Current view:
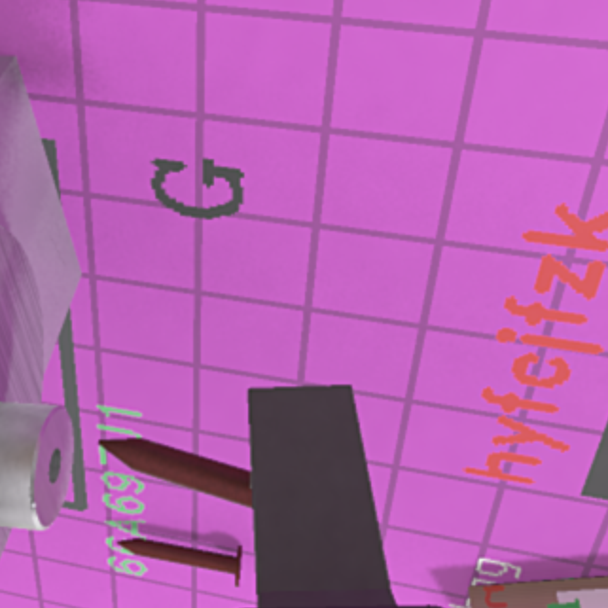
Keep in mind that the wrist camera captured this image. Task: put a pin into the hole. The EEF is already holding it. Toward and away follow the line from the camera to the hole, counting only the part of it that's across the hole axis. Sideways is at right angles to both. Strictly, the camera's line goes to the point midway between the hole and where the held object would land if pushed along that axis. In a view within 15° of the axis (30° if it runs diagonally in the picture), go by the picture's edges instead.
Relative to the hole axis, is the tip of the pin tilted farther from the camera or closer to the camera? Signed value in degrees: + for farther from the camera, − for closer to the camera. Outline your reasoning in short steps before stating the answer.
Tip at [98, 441]
10 mm back along its center line: [171, 464]
If it were straight, that would be at [173, 447]
The difference has a component of 0.0 px closer to the camera
At about 2.03 px/mm, that's 0.0 / 2.03 = 0.0 mm
Its back end leans asin(0.0 / 10) = 0° that way
Answer: 0

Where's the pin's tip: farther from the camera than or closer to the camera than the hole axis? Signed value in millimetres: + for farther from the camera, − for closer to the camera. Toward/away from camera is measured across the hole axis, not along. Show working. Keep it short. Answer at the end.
Tip at [98, 441], hole at [55, 465]
Gap along the axis ≈ 7.5 mm
Pushed straight in, it lands at [44, 438]
Its miss has a component of 14.2 px closer to the camera
Scale that way ≈ 2.9 px/mm
Offset = 14.2 / 2.9 = 4.9 mm
Answer: -4.9

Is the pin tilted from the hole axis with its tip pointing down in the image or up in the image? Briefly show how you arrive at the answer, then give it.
Tip at [98, 441]
10 mm back along its center line: [171, 464]
If it were straight, that would be at [173, 447]
The difference has a component of 17.5 px down in the image
At about 9.81 px/mm, that's 17.5 / 9.81 = 1.8 mm
Its back end leans asin(1.8 / 10) = 10° that way, so its tip points up in the image
Answer: Up

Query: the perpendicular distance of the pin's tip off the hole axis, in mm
5.7 mm
